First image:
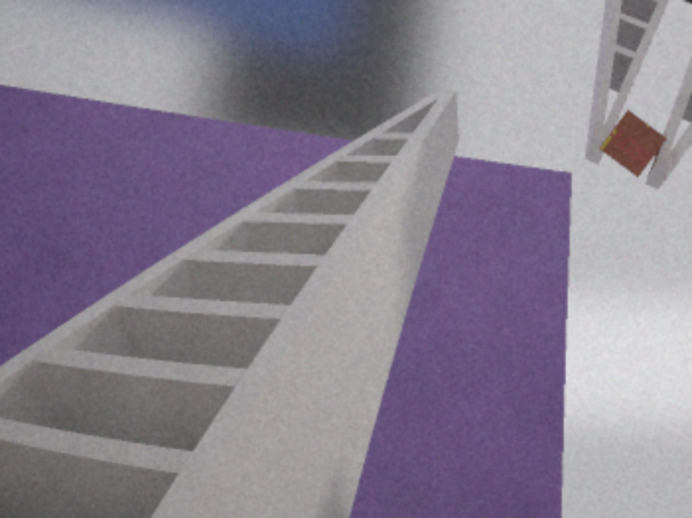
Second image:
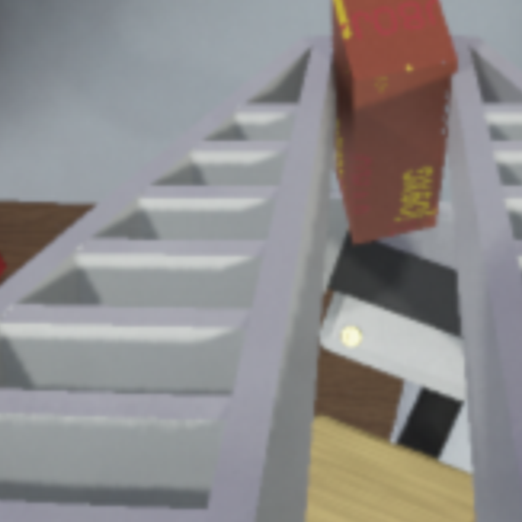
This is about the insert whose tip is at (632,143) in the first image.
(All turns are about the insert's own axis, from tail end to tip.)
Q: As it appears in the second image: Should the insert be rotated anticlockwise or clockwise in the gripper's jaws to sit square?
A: clockwise
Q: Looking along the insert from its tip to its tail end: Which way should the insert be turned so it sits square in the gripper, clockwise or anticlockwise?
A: anticlockwise
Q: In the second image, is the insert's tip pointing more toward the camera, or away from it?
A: away
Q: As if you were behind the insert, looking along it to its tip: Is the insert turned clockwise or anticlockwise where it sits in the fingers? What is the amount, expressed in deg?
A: 14 degrees anticlockwise
